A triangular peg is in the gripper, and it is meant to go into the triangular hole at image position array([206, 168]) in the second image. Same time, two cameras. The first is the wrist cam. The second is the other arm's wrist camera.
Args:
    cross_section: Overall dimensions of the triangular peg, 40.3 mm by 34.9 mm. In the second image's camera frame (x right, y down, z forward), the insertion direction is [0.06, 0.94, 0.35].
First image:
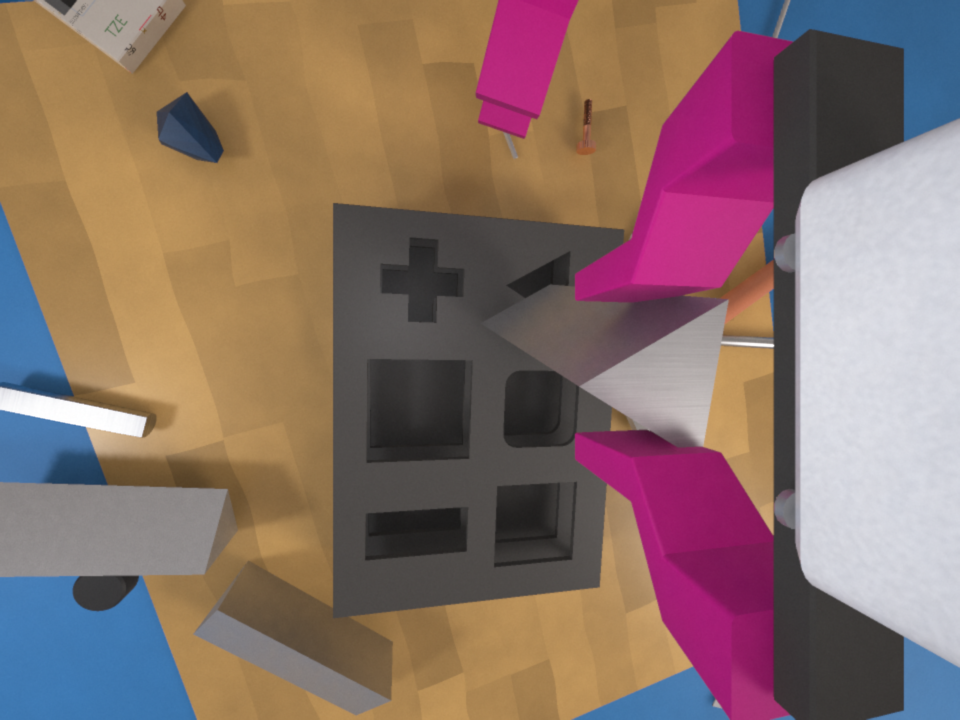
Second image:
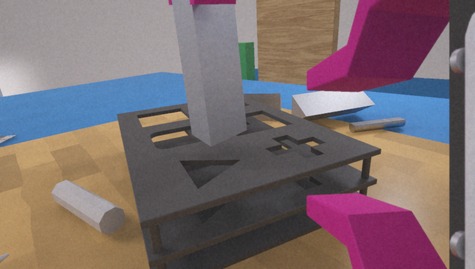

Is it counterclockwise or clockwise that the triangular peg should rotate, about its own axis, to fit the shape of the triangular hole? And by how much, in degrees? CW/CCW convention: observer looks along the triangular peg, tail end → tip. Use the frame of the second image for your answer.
clockwise, 1°
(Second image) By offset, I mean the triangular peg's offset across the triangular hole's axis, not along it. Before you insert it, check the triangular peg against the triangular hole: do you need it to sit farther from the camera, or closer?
Closer
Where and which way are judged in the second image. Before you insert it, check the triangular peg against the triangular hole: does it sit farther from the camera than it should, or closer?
Farther
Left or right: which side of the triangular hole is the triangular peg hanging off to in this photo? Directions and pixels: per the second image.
right
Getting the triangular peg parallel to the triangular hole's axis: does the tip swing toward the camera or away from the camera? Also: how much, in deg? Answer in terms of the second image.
away, 6°
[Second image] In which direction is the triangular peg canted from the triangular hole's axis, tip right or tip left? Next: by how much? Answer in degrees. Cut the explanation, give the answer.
right, 2°
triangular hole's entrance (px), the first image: [548, 287]
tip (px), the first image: [525, 324]
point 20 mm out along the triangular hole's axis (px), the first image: [563, 284]
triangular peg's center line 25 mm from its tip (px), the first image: [543, 331]
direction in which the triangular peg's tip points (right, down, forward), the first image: [-0.20, -0.21, 0.96]
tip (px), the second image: [216, 136]
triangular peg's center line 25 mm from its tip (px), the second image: [212, 100]
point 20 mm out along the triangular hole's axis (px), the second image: [203, 138]
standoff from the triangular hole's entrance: 11.3 mm
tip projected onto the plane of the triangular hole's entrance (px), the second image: [218, 151]
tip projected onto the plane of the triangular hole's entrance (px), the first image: [518, 323]
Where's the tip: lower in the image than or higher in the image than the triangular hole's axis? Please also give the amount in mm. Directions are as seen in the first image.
lower, 17.9 mm
